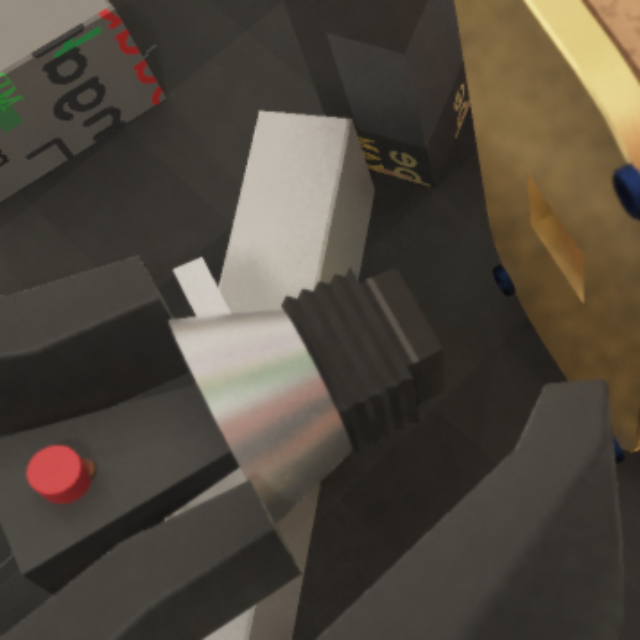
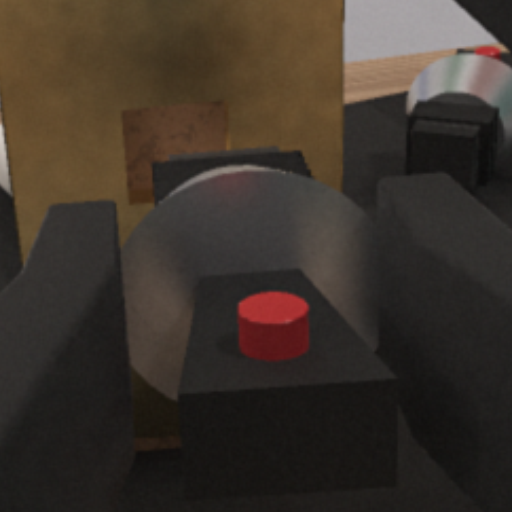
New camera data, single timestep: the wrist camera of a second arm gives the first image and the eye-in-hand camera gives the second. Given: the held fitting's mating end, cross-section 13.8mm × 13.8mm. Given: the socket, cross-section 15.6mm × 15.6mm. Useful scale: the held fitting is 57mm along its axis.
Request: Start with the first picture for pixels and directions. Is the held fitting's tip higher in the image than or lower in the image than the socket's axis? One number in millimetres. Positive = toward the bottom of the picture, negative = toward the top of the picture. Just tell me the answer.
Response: 2.3
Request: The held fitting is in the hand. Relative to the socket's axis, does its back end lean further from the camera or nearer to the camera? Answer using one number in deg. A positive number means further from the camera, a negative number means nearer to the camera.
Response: -4
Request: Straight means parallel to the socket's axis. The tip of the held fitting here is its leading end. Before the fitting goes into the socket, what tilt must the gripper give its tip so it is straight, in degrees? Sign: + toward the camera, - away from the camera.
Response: +4°
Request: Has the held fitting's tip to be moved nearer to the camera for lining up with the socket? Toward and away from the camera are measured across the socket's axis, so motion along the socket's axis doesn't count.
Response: No
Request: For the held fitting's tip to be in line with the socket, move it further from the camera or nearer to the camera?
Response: Further
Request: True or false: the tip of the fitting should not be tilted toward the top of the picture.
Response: False
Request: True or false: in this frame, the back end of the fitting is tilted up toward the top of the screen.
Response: True
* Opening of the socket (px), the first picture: (556, 239)
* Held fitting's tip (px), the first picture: (422, 330)
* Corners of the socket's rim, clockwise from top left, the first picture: (526, 171), (583, 255), (583, 303), (531, 225)
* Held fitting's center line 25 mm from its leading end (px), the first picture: (253, 409)
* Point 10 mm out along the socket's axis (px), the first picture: (496, 271)
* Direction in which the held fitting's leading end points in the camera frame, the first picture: [0.86, -0.44, 0.26]
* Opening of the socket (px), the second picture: (177, 153)
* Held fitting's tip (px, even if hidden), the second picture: (225, 199)
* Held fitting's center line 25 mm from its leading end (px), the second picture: (246, 281)
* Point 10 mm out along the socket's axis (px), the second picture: (183, 182)
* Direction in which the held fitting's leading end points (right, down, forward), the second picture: [0.02, -0.38, 0.92]
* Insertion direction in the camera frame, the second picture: [-0.01, -0.46, 0.89]
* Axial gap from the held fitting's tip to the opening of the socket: 24.0 mm
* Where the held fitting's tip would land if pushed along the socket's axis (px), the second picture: (205, 126)
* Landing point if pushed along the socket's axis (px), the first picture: (570, 249)
